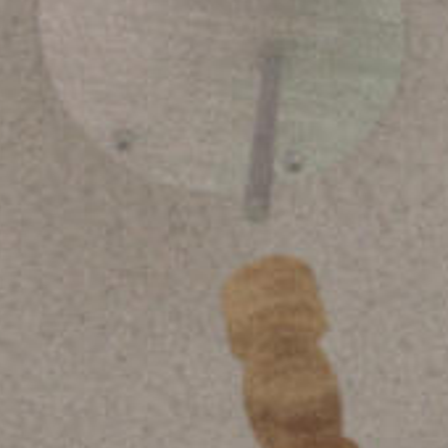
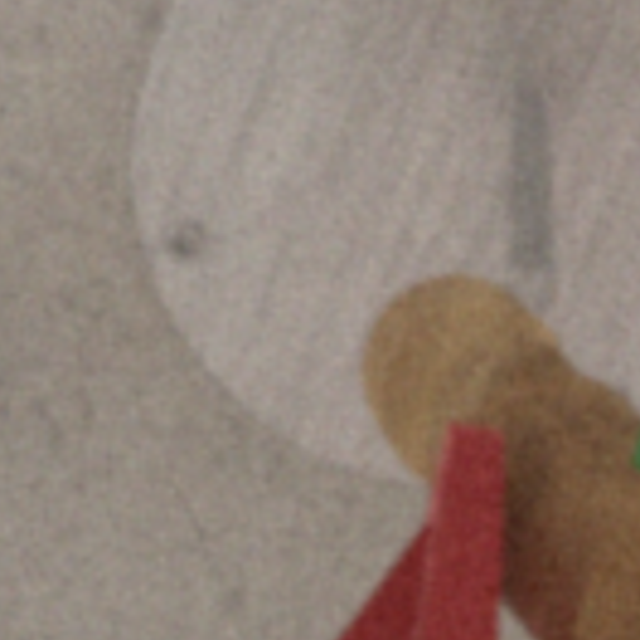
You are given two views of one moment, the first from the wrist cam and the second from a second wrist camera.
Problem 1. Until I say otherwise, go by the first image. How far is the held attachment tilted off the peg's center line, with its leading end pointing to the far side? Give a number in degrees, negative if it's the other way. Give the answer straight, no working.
-12

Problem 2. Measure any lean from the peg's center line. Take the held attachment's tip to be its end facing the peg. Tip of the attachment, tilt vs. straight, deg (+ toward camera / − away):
12°

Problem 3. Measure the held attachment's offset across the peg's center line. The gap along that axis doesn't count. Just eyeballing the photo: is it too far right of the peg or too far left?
It's too far right.

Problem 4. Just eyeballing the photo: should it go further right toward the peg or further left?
It should go further left.

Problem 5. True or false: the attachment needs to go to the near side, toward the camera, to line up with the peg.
False

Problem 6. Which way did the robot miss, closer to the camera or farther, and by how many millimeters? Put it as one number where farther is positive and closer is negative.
-8.5 mm
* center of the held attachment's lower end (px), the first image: [267, 285]
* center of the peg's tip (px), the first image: [255, 213]
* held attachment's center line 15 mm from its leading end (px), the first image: [286, 371]
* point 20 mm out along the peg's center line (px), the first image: [247, 282]
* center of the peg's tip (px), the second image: [531, 290]
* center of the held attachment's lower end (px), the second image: [451, 365]
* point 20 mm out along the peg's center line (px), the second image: [531, 379]
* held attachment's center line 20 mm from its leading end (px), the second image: [515, 441]
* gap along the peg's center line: 30.0 mm
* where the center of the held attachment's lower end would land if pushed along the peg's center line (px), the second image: [465, 234]
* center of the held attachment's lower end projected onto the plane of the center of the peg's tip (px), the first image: [276, 179]

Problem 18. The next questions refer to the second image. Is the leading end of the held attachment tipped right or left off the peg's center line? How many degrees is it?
16 degrees left
